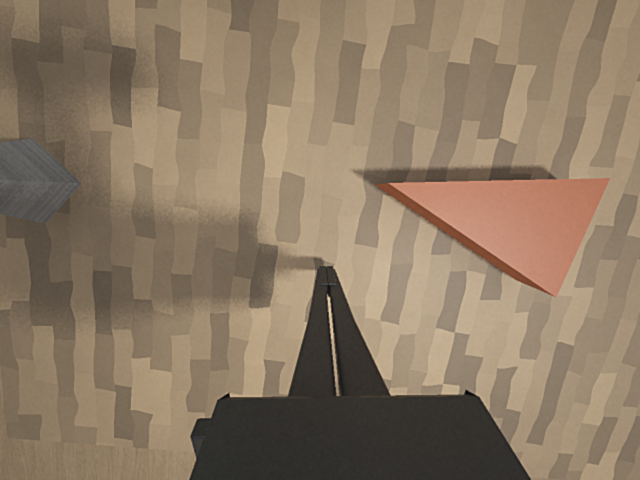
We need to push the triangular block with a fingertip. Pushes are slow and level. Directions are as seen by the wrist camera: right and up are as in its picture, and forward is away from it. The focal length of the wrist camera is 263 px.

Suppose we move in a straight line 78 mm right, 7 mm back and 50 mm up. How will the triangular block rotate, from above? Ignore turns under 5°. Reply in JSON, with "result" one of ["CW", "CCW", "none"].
{"result": "CW"}

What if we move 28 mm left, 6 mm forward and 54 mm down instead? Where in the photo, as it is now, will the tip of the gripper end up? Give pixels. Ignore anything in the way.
[286, 345]

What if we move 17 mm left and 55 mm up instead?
[301, 192]
